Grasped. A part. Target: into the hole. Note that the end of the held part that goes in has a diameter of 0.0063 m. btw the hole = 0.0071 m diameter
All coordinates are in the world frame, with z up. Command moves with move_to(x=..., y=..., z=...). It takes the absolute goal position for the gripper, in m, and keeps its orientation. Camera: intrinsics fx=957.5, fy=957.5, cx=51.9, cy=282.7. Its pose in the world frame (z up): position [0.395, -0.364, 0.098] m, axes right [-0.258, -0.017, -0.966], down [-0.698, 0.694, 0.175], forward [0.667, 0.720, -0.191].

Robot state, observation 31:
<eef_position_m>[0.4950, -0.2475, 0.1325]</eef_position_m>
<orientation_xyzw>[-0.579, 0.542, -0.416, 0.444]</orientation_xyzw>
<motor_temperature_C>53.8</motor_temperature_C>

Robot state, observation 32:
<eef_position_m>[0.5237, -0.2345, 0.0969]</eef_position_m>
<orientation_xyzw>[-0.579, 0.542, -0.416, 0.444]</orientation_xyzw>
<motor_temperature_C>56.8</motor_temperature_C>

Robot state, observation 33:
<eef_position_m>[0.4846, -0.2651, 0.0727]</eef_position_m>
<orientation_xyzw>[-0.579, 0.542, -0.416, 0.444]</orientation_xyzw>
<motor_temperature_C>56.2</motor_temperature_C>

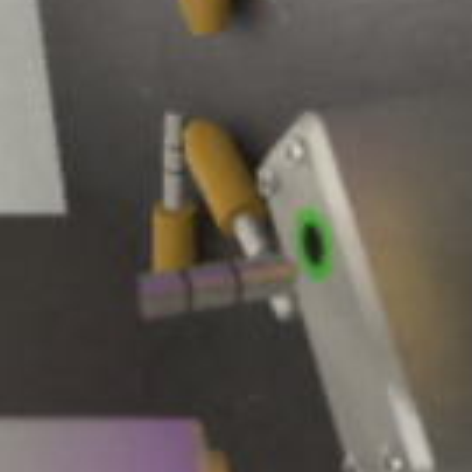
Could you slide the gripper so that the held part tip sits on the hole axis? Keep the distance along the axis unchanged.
move_to(x=0.4896, y=-0.2648, z=0.0727)
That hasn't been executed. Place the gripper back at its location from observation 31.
move_to(x=0.4950, y=-0.2475, z=0.1325)
